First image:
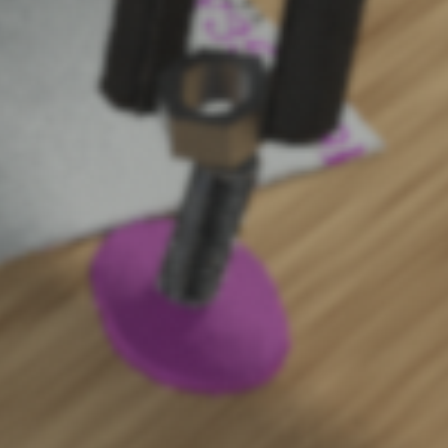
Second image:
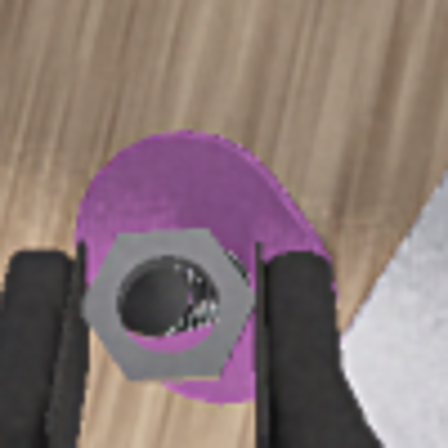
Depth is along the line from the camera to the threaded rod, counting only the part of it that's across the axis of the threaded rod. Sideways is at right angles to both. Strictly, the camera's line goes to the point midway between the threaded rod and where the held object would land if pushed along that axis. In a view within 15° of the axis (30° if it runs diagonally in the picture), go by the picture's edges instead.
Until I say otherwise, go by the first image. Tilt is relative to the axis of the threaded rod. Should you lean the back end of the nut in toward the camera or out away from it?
away

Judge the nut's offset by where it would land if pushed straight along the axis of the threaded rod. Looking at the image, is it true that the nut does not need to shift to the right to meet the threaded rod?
No

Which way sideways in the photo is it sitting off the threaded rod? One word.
left

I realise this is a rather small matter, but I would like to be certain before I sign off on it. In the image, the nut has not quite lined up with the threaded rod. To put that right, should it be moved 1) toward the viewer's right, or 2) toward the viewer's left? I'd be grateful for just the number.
1

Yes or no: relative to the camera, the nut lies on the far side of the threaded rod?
Yes

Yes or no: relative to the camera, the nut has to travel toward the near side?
Yes

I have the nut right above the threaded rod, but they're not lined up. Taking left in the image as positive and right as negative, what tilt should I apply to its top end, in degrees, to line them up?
-16°

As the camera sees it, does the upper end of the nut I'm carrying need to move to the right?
Yes
